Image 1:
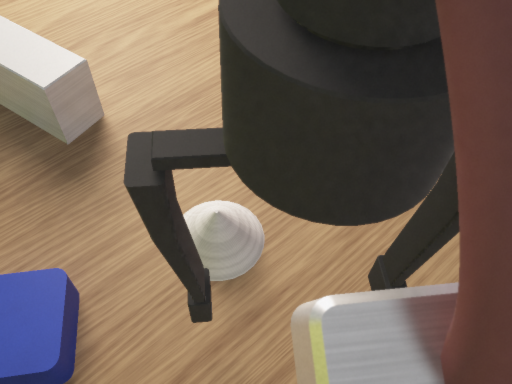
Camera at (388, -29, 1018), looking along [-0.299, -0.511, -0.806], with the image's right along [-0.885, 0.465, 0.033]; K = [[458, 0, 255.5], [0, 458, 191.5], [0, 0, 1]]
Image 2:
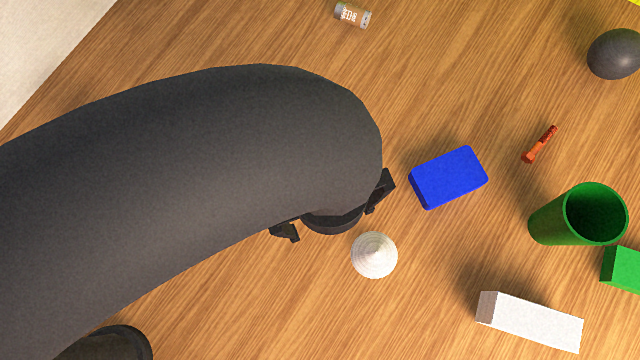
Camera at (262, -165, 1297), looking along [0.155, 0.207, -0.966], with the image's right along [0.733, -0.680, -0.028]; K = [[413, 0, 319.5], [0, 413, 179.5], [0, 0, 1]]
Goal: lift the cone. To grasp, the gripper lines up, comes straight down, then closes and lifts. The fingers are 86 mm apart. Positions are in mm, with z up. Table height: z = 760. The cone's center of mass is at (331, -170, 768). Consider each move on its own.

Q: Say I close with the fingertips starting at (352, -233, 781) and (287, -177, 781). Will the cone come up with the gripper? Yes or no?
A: No

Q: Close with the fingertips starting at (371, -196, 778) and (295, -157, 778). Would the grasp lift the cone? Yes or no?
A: No
